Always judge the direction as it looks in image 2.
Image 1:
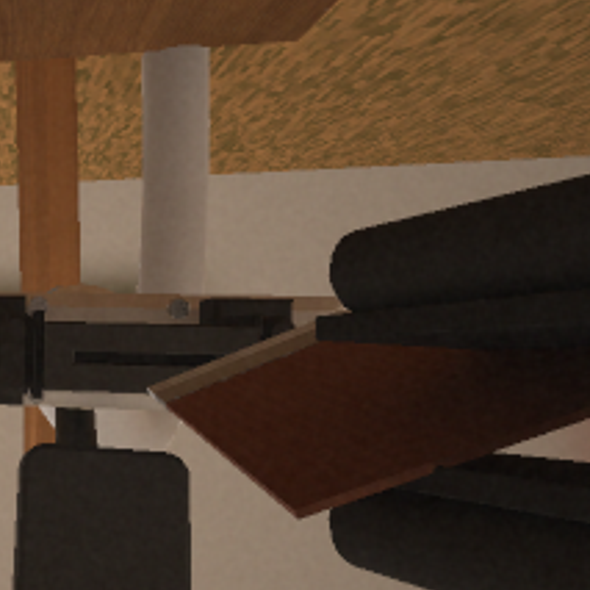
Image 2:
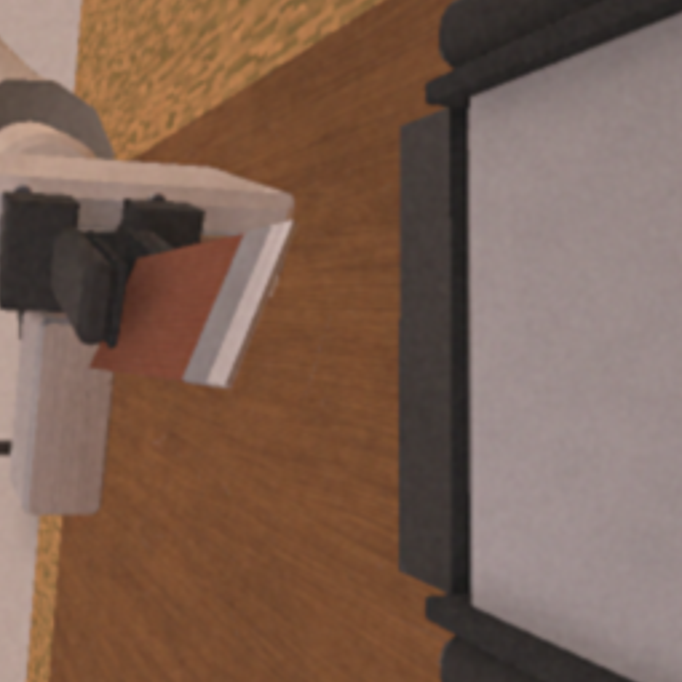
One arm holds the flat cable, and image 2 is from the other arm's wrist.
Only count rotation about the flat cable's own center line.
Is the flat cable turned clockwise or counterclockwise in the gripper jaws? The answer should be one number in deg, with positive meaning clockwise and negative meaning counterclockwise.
25.2
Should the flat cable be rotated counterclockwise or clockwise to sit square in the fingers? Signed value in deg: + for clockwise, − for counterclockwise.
-25.2
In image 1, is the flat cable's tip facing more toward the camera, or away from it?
Away
